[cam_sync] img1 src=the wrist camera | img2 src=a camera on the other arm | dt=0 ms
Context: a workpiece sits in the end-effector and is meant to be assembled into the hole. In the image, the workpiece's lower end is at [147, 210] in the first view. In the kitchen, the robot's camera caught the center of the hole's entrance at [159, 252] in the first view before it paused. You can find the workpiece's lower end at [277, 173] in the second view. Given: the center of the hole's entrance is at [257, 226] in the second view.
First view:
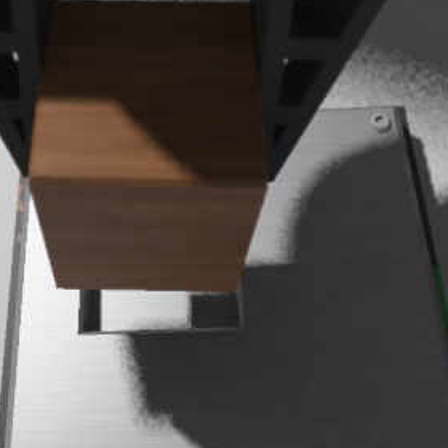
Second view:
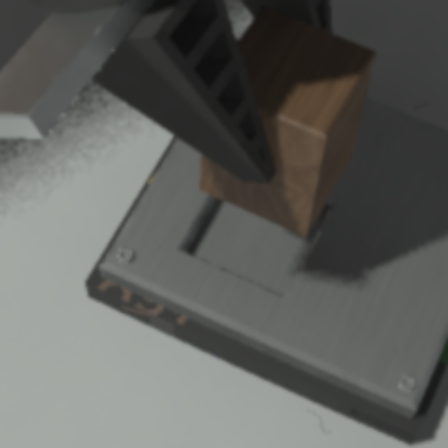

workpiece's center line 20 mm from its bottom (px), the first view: [148, 157]
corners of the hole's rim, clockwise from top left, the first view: [87, 186], [229, 180], [239, 325], [82, 330]
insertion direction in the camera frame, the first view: [0.08, 0.53, 0.85]
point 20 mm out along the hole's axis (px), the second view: [261, 191]
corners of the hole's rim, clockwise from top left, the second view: [231, 160], [331, 203], [285, 295], [181, 248]
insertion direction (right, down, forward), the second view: [-0.01, 0.51, 0.86]
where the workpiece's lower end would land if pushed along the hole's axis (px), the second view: [269, 230]
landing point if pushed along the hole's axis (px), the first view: [160, 268]

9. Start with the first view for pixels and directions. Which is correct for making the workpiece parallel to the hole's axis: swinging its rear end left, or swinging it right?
left

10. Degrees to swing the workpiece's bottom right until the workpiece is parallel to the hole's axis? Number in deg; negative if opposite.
6

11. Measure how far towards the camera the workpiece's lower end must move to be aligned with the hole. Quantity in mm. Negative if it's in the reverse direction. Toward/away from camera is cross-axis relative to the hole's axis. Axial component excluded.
-4

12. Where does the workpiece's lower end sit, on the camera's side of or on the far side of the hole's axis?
camera's side

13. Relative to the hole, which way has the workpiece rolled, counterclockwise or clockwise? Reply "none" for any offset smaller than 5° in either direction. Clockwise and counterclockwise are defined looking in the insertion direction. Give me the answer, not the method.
none

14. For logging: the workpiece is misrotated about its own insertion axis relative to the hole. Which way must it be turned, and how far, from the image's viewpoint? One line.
counterclockwise 2 degrees

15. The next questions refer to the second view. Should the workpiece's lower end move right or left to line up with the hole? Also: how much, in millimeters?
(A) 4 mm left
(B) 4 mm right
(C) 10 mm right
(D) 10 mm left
A
